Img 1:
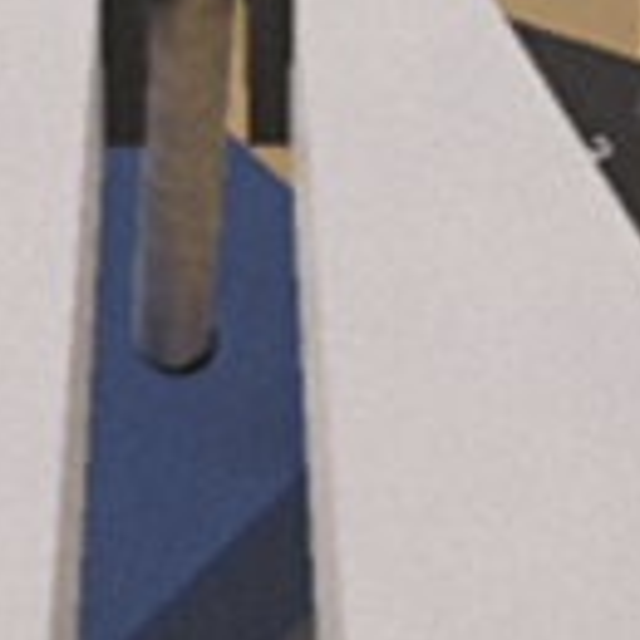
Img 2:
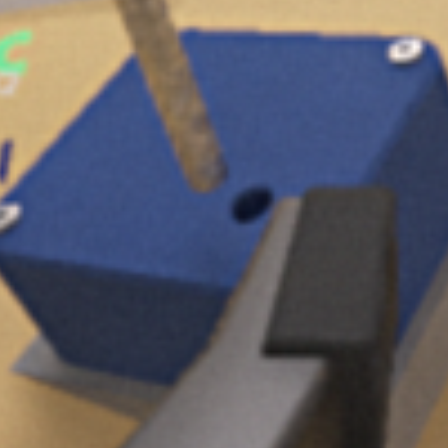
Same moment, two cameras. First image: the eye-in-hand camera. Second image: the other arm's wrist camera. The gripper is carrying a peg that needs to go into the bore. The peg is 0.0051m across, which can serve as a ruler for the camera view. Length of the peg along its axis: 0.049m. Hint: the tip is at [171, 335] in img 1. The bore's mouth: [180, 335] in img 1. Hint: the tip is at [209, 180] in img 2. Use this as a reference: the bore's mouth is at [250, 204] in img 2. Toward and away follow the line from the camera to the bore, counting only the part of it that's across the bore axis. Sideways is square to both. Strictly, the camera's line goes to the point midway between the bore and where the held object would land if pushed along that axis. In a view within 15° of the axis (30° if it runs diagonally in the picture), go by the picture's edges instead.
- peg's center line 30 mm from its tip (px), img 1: [189, 48]
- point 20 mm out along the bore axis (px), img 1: [178, 185]
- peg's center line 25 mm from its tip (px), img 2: [145, 14]
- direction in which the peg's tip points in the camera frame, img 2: [0.15, 0.80, 0.59]
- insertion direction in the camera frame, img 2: [0.26, 0.78, 0.58]
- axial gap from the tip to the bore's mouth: 6 mm
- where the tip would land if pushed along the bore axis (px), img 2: [227, 212]
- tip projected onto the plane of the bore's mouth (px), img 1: [171, 375]
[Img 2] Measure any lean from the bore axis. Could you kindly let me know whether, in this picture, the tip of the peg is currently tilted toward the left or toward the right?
The tip is tilted toward the left.
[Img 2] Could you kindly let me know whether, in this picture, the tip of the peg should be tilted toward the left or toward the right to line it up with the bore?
The tip should be tilted toward the right.
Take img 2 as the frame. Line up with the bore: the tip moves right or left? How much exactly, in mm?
right, 3 mm
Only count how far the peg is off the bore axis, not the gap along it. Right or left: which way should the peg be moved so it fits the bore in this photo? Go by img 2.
right
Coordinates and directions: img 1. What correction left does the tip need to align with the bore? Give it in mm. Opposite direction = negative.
-1
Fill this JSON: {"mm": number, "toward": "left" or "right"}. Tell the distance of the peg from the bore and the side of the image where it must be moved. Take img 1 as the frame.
{"mm": 1, "toward": "right"}
